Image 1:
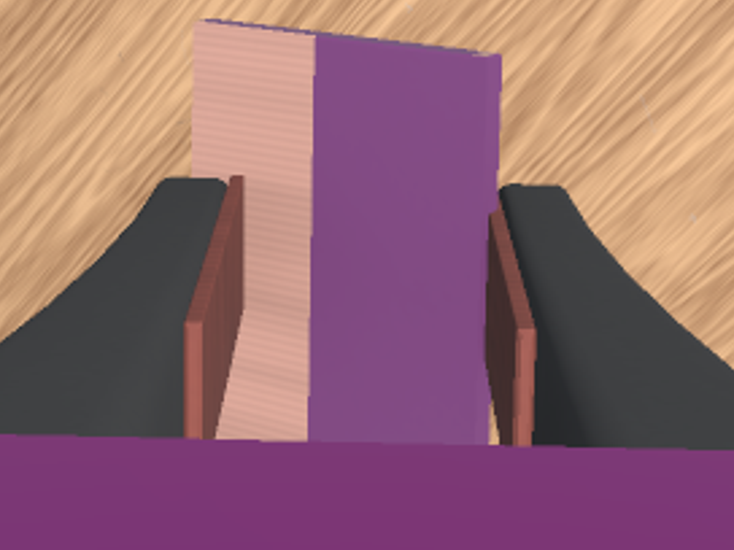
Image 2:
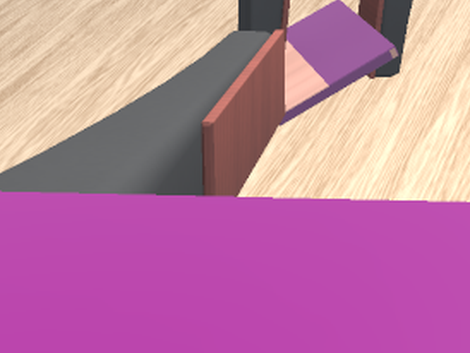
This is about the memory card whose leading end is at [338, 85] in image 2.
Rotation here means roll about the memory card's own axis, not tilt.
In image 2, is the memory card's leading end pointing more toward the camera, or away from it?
Toward
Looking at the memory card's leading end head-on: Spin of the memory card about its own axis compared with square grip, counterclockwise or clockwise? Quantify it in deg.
Counterclockwise, 32 degrees
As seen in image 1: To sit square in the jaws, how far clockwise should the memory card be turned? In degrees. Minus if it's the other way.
-32
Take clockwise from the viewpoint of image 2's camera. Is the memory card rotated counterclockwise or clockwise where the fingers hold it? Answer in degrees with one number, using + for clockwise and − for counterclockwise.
-32
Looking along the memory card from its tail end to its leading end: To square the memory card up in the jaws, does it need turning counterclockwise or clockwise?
Counterclockwise
